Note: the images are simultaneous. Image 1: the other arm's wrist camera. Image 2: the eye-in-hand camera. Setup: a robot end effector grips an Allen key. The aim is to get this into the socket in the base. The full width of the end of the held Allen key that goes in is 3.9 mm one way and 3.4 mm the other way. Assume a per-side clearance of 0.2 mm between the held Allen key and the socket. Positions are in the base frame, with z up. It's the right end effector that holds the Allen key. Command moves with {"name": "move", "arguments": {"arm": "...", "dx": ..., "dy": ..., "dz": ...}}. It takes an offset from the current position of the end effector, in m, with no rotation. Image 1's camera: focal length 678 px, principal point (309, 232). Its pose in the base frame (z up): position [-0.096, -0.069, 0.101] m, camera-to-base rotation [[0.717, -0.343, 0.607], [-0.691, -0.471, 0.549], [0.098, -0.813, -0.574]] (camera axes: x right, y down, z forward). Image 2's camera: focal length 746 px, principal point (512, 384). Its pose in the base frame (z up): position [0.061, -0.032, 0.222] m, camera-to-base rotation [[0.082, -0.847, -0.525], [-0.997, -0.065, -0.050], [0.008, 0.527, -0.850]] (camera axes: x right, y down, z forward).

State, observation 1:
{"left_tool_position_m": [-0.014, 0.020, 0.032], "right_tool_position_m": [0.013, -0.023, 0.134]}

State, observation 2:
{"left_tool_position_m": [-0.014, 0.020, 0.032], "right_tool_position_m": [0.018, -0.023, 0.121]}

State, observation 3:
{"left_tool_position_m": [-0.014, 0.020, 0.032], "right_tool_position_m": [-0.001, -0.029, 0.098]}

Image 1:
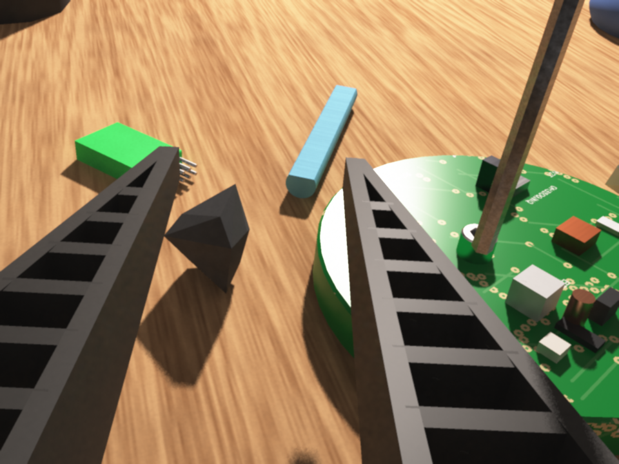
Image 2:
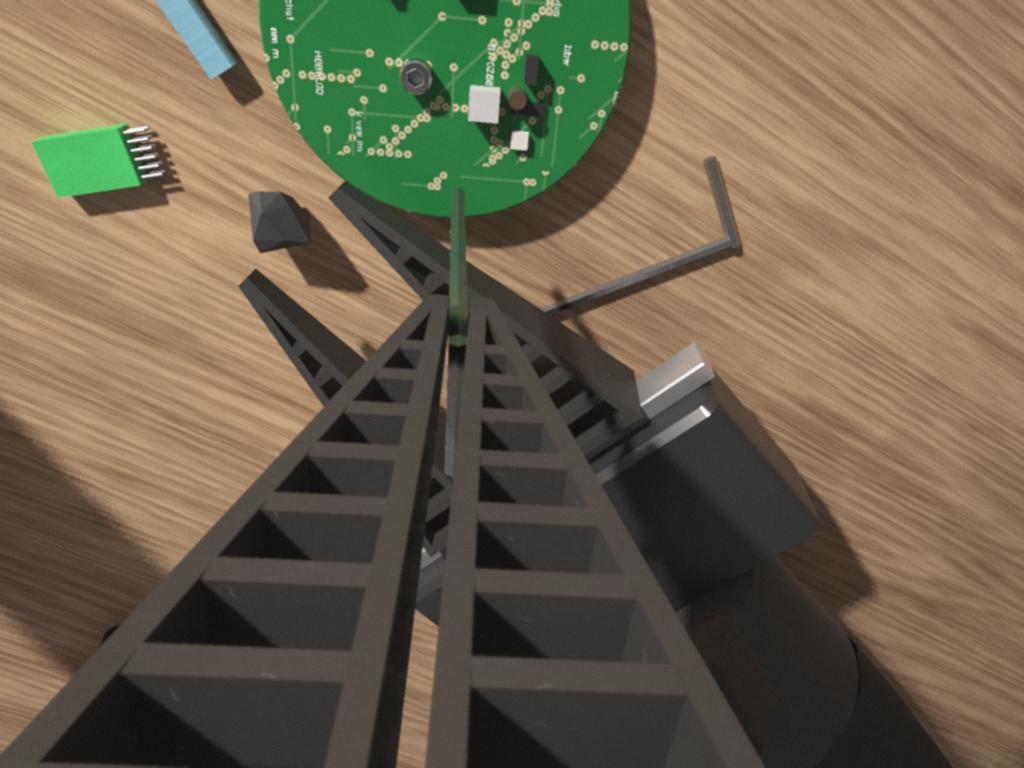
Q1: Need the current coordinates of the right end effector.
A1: [-0.001, -0.029, 0.098]

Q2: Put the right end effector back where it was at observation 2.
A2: {"name": "move", "arguments": {"arm": "right", "dx": 0.019, "dy": 0.006, "dz": 0.023}}
